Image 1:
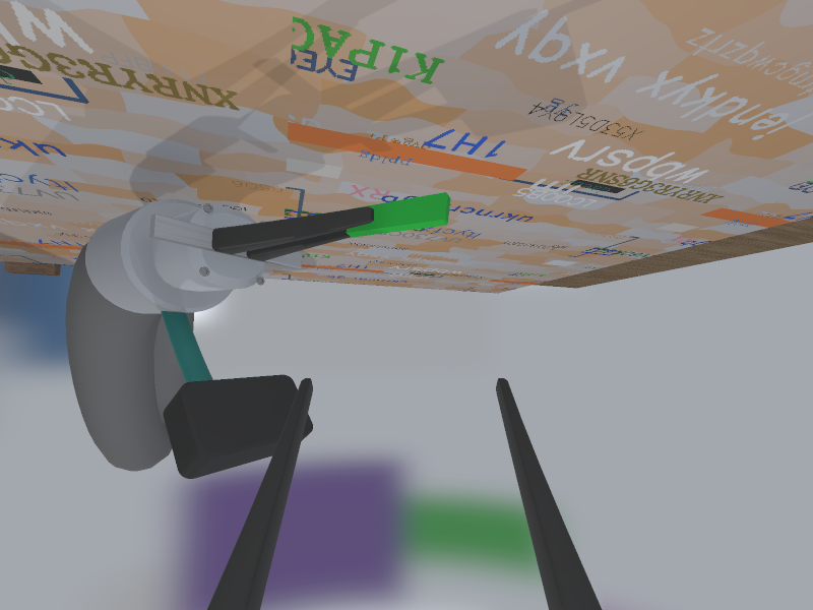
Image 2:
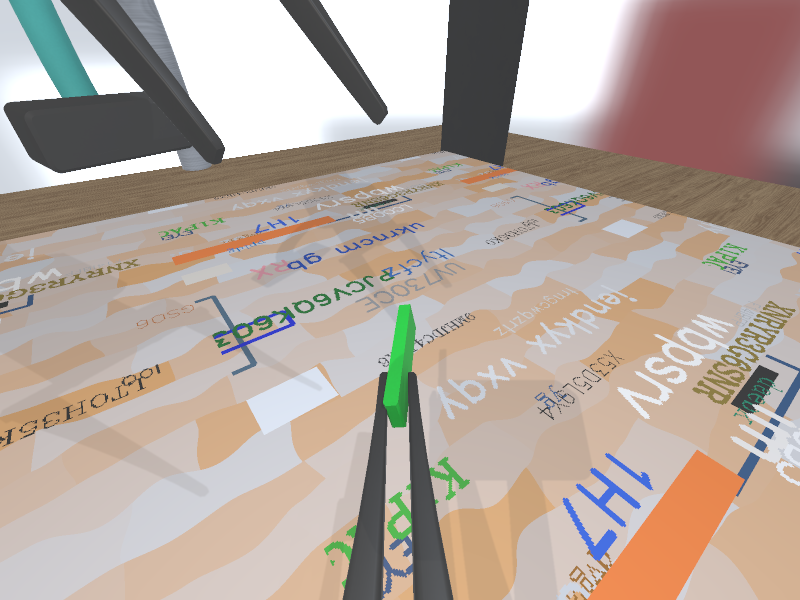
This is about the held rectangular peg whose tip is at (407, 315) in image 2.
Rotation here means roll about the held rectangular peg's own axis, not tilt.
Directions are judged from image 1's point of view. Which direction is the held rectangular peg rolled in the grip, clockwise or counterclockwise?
Clockwise
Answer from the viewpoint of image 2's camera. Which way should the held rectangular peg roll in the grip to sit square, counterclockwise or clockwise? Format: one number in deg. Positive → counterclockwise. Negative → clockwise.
-12
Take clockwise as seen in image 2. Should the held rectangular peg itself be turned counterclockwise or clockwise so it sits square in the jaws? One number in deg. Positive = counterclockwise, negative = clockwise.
-12
